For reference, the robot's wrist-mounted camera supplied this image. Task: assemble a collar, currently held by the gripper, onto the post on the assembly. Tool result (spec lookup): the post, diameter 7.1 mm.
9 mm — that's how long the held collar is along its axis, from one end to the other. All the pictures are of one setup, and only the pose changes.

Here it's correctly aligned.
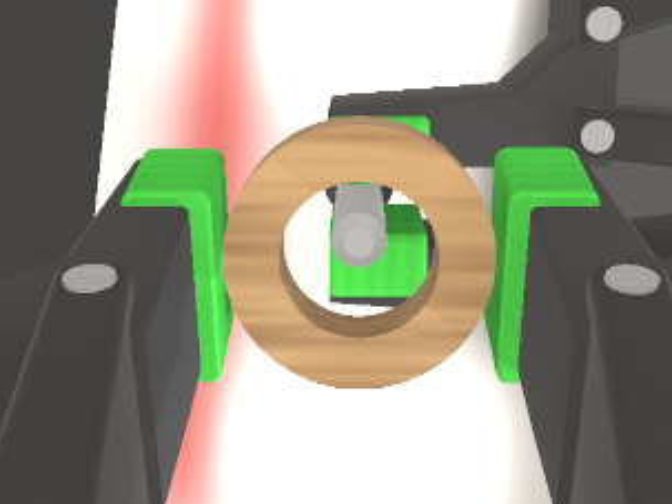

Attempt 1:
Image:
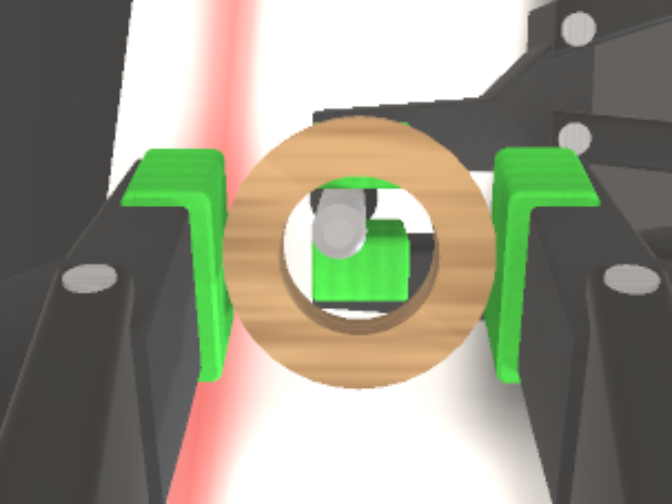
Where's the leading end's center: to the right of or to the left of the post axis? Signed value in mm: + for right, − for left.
3
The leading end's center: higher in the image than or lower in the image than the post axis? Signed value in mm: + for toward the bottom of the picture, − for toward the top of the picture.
1
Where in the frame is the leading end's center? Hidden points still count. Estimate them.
(359, 245)
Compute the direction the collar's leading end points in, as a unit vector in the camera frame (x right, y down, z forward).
[0.03, -0.19, 0.98]

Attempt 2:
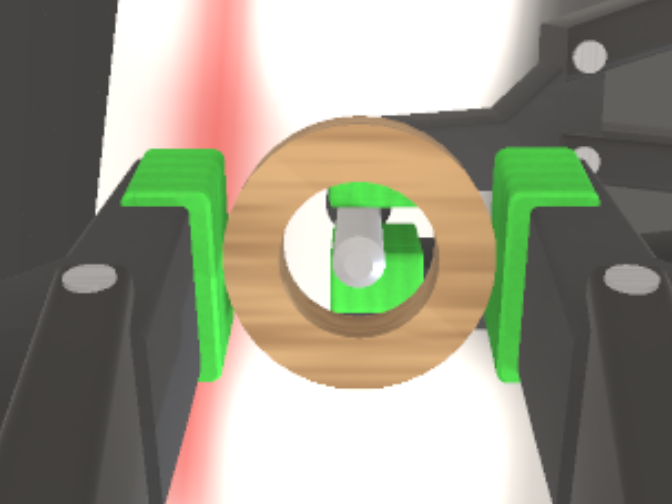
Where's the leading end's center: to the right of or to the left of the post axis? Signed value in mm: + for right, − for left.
0
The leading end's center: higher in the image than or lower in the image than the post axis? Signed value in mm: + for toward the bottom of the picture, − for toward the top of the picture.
-5
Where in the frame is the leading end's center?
(359, 244)
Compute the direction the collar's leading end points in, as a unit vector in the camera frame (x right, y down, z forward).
[0.03, -0.27, 0.96]

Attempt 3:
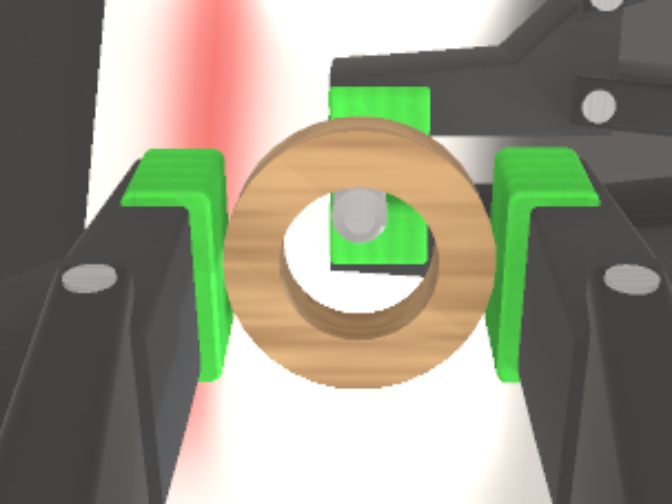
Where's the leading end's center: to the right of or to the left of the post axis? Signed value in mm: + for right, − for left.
0
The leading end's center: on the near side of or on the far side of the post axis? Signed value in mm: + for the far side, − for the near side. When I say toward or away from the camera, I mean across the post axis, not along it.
2
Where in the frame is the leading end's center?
(359, 242)
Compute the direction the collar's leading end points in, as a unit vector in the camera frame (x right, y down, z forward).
[0.03, -0.34, 0.94]

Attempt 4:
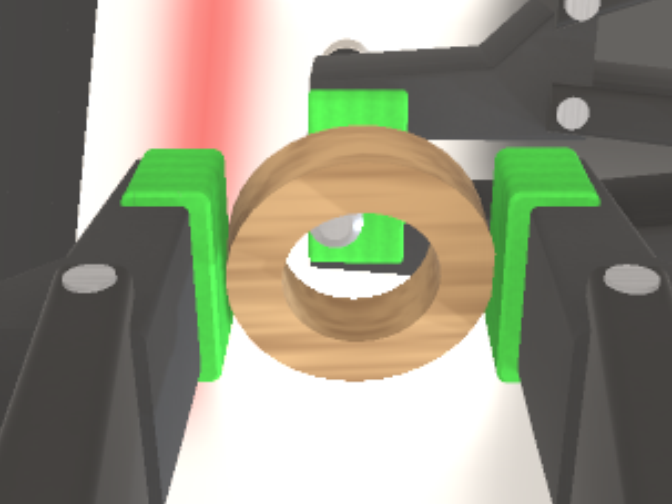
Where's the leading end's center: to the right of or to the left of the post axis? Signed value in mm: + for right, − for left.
3
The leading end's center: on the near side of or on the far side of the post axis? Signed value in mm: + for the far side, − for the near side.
0
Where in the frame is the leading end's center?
(356, 238)
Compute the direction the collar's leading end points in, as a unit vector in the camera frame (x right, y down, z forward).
[-0.05, -0.59, 0.80]
